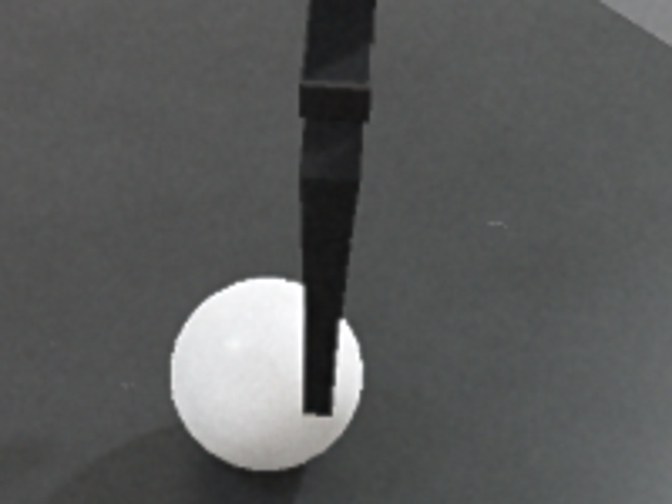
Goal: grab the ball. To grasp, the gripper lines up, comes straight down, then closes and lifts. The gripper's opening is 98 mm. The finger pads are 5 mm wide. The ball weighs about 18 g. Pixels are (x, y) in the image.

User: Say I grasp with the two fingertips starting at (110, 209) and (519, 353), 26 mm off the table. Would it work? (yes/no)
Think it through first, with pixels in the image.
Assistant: Way in: clear.
Between the pads: nothing. They close 4 mm to the side of it.
Answer: no
